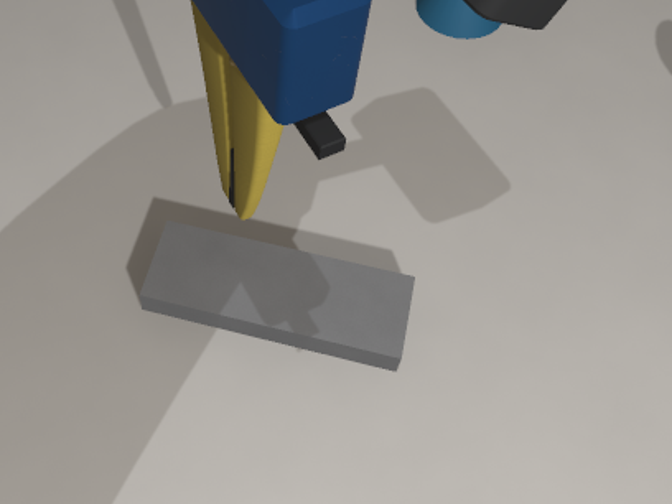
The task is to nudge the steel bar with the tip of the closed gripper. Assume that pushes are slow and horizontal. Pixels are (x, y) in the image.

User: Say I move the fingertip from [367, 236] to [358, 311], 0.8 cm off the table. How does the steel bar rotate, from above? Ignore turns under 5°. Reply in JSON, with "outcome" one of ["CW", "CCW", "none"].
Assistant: {"outcome": "CW"}
